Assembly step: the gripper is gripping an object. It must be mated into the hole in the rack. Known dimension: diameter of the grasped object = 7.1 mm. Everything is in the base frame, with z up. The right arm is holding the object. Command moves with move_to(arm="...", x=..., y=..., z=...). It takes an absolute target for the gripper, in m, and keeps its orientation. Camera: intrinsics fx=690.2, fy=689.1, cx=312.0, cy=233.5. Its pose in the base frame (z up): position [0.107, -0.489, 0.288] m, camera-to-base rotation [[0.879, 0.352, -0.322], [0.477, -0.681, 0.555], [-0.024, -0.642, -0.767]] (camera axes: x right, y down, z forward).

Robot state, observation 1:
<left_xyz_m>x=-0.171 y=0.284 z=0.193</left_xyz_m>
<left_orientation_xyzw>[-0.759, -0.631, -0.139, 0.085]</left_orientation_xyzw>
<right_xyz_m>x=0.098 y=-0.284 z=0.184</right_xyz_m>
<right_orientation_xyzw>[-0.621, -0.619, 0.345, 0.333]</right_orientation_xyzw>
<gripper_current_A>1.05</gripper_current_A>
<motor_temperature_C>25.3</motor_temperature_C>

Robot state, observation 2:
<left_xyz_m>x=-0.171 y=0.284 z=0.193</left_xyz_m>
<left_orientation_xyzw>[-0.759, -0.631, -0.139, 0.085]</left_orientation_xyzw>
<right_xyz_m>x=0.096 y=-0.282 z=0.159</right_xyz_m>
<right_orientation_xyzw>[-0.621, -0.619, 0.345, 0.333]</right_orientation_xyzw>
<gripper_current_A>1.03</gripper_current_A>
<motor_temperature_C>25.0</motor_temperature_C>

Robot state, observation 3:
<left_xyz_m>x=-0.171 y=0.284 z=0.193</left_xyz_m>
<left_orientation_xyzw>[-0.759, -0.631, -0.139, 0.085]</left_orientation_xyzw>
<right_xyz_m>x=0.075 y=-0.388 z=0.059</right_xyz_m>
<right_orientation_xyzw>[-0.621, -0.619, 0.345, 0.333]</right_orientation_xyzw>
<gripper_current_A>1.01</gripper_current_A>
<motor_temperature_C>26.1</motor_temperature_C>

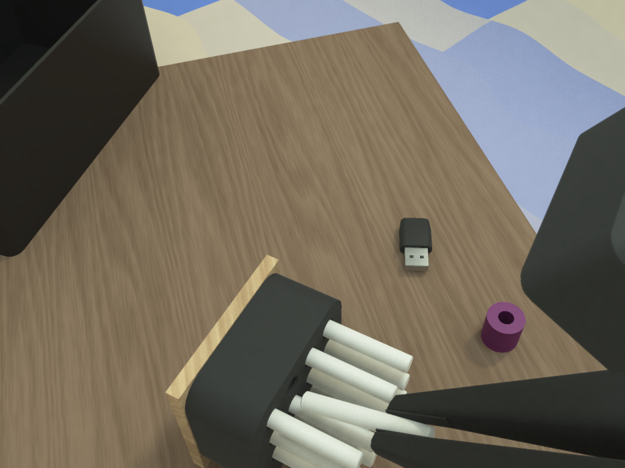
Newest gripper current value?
1.01 A
